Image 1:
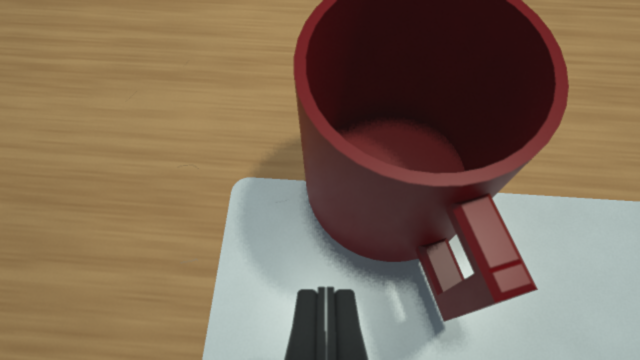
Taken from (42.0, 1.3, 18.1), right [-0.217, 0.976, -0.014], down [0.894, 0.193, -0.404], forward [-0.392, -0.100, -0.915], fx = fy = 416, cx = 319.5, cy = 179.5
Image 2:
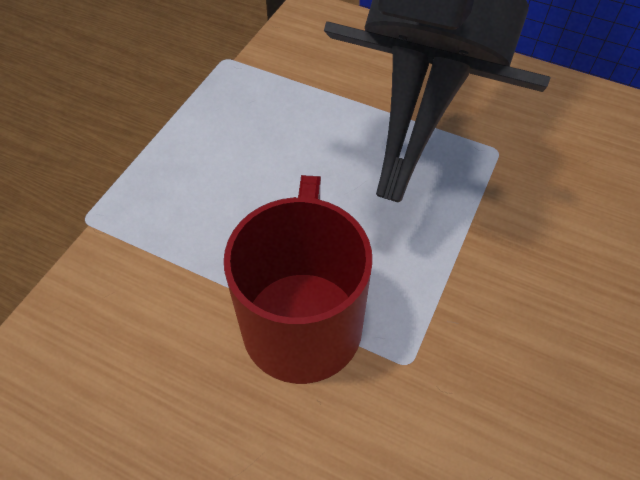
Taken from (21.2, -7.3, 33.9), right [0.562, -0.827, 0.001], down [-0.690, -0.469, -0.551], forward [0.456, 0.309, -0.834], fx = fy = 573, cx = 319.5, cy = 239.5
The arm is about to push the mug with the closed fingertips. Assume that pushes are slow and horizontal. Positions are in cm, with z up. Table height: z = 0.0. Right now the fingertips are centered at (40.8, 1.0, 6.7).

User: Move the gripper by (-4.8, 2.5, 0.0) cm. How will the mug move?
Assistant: It slides, and turns counterclockwise by about 15° (seen from above).
